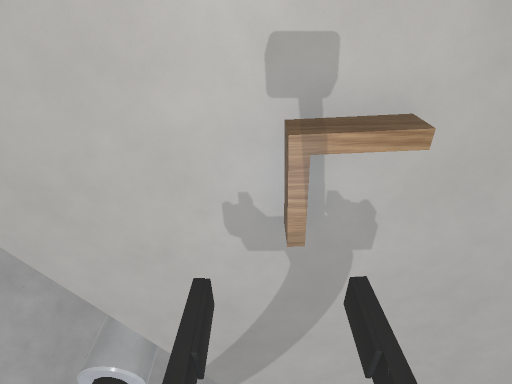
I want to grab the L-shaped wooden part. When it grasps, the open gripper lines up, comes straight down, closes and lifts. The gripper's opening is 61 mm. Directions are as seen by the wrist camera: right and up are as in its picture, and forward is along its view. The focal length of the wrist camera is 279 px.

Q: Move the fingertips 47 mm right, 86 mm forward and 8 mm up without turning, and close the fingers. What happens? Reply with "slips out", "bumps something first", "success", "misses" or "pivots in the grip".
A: misses

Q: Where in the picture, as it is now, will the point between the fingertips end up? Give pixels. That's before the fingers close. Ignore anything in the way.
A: (331, 240)

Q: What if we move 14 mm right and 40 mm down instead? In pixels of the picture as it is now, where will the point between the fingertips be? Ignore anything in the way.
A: (308, 377)

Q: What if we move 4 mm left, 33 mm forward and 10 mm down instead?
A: (267, 289)

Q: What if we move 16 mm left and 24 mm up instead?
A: (243, 238)

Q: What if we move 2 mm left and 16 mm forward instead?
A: (272, 280)

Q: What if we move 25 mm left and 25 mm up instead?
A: (223, 237)

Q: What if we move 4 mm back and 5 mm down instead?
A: (280, 305)

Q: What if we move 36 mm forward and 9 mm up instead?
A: (273, 253)

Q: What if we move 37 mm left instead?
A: (198, 291)
